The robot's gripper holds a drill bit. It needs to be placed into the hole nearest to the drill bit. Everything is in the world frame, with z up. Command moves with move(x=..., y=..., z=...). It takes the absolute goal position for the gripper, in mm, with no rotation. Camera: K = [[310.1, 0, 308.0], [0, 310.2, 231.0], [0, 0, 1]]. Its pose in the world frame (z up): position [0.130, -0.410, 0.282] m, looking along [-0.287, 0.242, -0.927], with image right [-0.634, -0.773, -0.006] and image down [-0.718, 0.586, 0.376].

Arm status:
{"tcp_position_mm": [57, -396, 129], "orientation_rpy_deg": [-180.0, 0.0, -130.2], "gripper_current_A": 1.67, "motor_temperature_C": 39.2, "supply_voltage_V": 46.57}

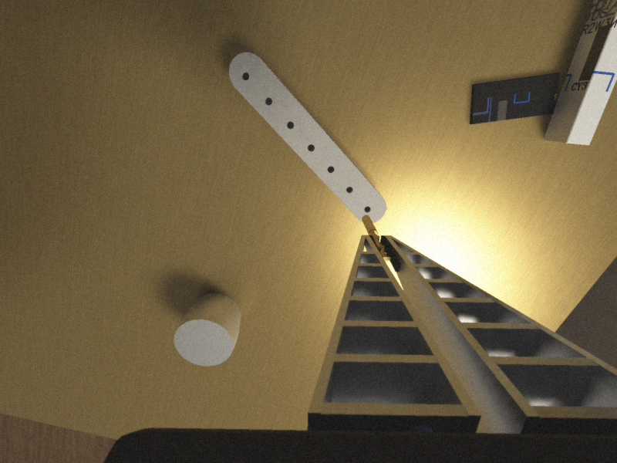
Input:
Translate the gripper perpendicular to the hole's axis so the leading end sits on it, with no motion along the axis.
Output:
move(x=56, y=-394, z=129)
